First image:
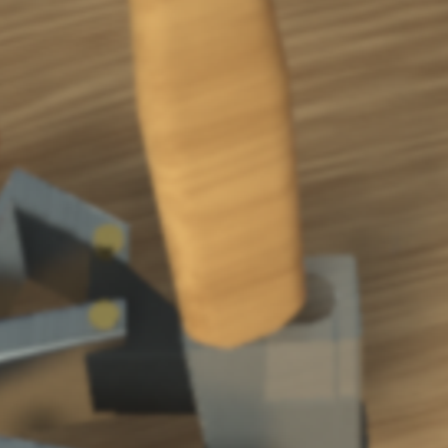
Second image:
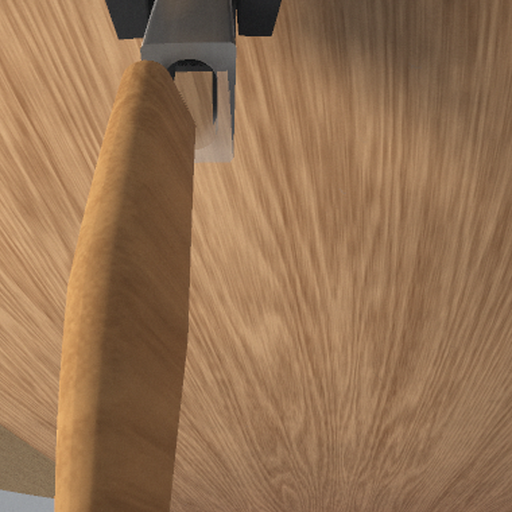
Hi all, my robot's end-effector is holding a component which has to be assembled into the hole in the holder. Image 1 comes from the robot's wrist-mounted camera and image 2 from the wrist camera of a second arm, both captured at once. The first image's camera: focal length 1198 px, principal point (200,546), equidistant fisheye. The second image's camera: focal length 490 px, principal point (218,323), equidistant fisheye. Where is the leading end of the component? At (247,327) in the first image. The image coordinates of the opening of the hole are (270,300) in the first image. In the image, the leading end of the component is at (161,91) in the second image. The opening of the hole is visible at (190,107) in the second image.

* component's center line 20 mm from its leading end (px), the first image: (232,221)
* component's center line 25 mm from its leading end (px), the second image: (145,205)
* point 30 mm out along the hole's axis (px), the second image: (181,255)
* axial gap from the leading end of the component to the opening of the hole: 0.1 mm
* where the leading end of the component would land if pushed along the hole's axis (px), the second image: (162,91)
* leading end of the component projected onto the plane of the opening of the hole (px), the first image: (247,328)
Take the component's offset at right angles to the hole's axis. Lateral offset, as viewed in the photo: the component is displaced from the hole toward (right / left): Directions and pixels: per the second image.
Left
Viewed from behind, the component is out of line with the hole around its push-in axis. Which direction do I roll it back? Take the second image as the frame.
Clockwise
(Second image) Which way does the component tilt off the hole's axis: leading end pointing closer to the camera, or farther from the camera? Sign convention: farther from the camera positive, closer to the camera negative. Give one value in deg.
0
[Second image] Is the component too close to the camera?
Yes.
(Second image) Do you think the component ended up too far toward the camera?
Yes
